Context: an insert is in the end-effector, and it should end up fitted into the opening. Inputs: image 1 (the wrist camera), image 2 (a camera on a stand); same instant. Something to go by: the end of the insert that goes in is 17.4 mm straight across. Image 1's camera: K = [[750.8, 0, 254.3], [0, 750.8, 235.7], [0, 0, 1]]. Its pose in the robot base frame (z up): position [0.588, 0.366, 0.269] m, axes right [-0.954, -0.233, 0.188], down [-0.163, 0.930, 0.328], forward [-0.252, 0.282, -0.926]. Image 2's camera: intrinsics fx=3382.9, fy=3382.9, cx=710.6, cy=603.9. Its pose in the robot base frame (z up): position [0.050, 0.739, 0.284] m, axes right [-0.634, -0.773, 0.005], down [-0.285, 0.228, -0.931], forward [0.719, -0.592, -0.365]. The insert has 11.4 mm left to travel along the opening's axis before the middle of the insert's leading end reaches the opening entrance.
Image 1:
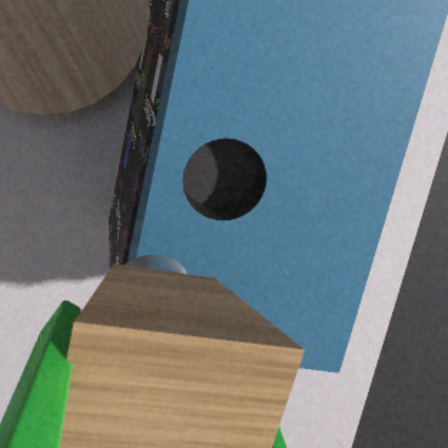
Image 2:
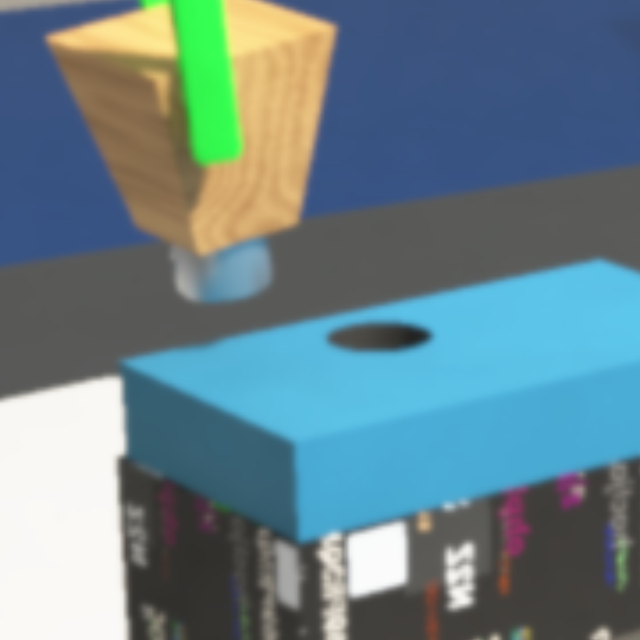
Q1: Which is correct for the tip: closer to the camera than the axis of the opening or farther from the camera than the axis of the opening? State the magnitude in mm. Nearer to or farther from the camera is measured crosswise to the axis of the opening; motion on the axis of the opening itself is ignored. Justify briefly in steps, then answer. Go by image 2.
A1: Image 2: tip at (225, 284), opening at (379, 336)
Image 1: tip at (151, 287), opening at (225, 180)
Let g be the gap along the axis, d the offset away from image 2's camera, and s the offset to the right in image 2
s ≈ -27.7 mm
In image 2 it looks 10.1 mm out along the axis: 0.96 g + 0.29 d + 0.01 s = 10.1
In image 1 it looks 12.3 mm out along the axis: 0.3 g - 0.92 d - 0.25 s = 12.3
Solving: g = 11.4 mm, d = -2.1 mm
=> Closer, 2.1 mm
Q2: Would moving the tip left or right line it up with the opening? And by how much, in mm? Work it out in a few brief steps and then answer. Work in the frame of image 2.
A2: Tip at (225, 284), opening at (379, 336)
Gap along the axis ≈ 11.4 mm
Pushed straight in, it lands at (228, 344)
Its miss has a component of 151.1 px left
Scale that way ≈ 5.46 px/mm
Offset = 151.1 / 5.46 = 27.7 mm
=> Right, 27.7 mm
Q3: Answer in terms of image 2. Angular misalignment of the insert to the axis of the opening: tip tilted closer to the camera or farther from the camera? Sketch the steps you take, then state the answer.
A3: If it were straight, the insert would be seen about 74° from end-on
It's seen about 70° from end-on
Its rear end leans 74 - 70 = 4° closer to the camera, so its tip points farther from the camera
=> Farther
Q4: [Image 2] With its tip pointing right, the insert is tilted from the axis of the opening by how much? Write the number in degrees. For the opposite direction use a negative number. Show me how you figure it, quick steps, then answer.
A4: Tip at (225, 284)
20 mm back along its center line: (210, 180)
If it were straight, that would be at (220, 177)
The difference has a component of 9.4 px left
At about 5.61 px/mm, that's 9.4 / 5.61 = 1.7 mm
Its rear end leans asin(1.7 / 20) = 5° that way, so its tip points right
=> 5
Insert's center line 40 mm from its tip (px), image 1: (166, 400)
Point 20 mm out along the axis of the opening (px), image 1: (239, 205)
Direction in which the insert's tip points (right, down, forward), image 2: [0.07, 0.89, 0.45]
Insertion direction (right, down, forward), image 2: [-0.01, 0.93, 0.36]
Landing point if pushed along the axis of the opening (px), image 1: (148, 268)
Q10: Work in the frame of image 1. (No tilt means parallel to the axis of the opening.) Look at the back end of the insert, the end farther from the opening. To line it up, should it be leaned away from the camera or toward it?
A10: Toward it
